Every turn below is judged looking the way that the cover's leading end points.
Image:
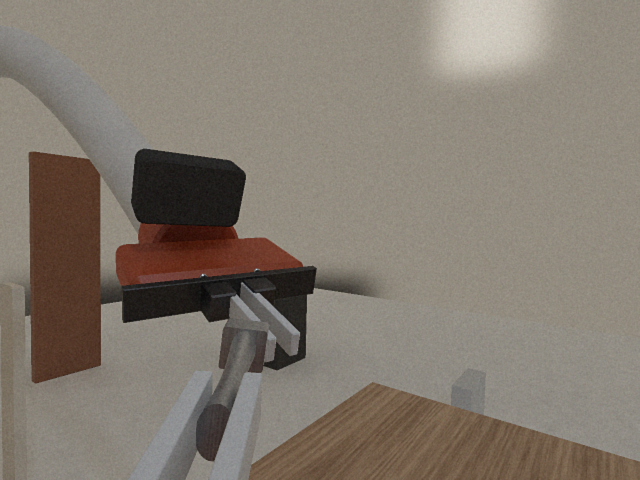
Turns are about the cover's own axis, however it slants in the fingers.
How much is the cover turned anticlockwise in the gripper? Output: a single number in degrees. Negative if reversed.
-5
